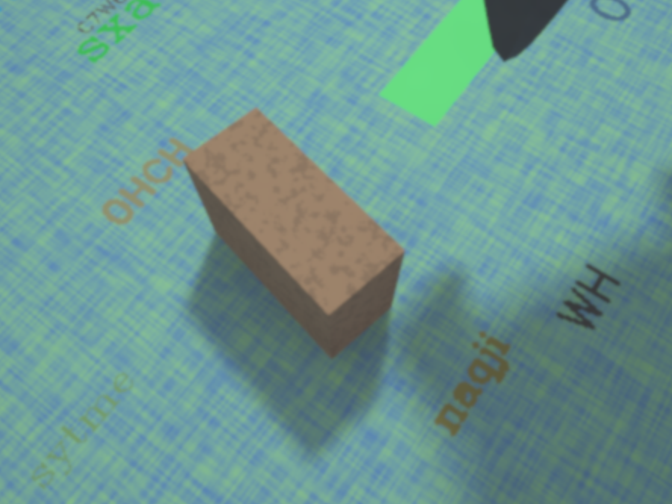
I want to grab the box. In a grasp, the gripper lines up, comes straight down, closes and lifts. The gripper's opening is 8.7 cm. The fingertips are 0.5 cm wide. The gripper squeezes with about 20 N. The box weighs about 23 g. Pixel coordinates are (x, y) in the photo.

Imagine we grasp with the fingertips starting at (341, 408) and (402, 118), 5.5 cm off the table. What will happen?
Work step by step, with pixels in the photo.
Way in: clear.
Between the pads: nothing. They close 0.7 cm short of it.
Answer: The fingers miss it, and close on air.
